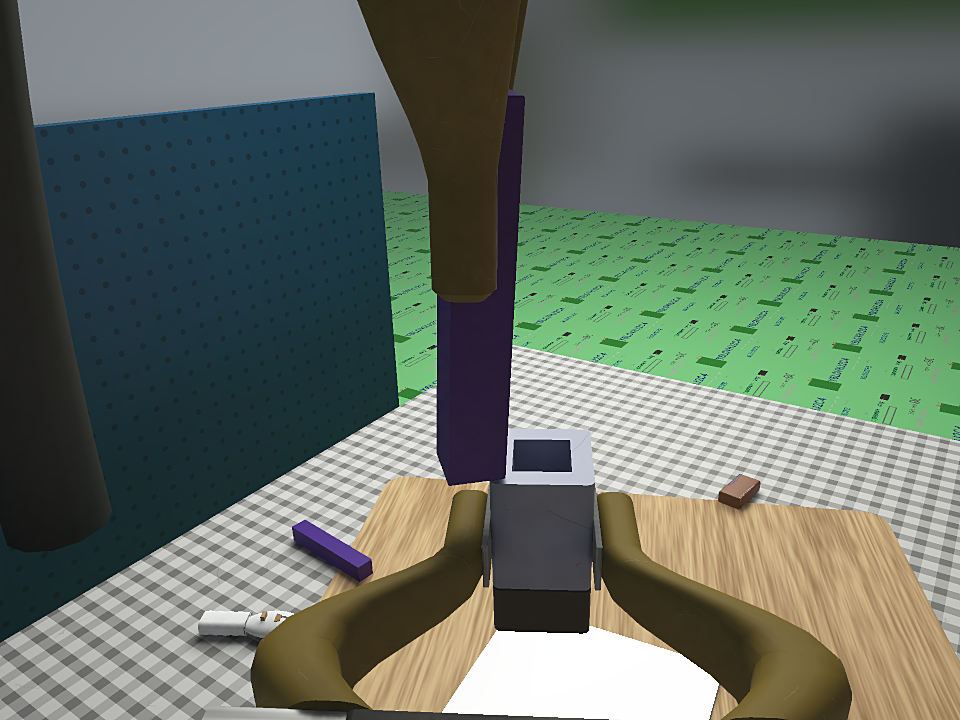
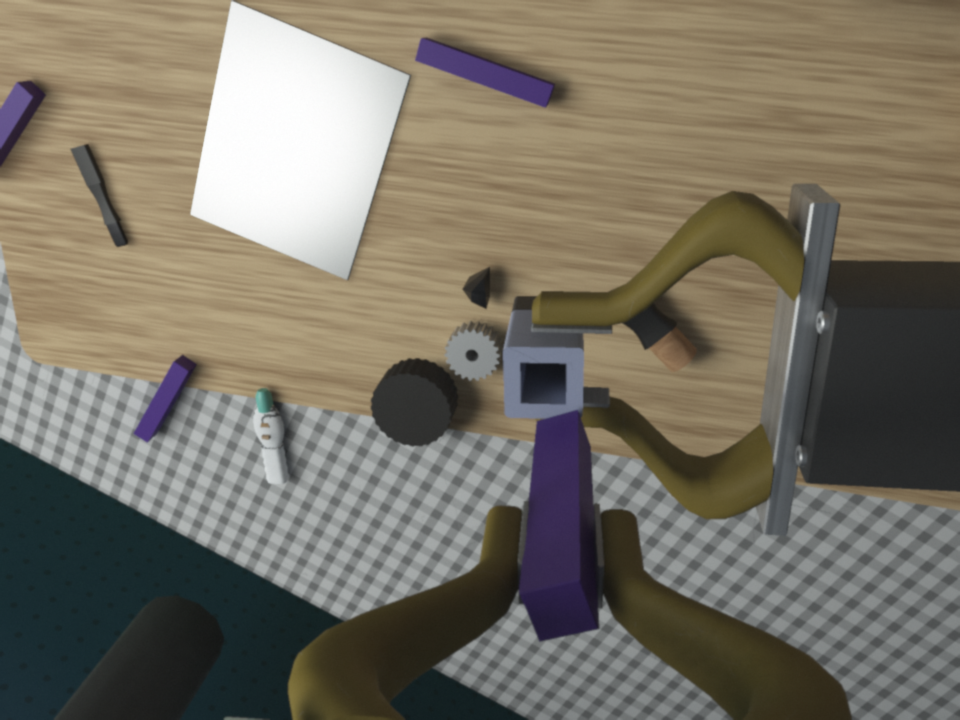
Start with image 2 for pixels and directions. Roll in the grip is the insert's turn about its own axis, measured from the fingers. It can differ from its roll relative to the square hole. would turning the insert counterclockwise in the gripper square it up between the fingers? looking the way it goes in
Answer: no

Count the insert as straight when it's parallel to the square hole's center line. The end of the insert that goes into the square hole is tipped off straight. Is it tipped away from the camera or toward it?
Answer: away

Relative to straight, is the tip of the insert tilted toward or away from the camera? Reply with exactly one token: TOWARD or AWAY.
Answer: AWAY

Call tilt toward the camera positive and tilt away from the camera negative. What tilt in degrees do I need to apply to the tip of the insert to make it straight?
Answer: +4°

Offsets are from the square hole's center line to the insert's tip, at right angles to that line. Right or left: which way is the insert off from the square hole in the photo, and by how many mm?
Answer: Right, 5.6 mm

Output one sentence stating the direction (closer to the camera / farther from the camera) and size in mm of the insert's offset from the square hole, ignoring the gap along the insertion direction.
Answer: The insert is 12.9 mm farther from the camera.

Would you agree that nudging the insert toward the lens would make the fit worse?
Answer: No

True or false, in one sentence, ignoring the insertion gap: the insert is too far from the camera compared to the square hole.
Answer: True, it is too far from the camera.

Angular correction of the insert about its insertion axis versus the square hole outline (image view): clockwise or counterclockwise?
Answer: clockwise

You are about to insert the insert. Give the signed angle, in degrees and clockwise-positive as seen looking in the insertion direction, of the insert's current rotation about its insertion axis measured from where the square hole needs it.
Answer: -19°
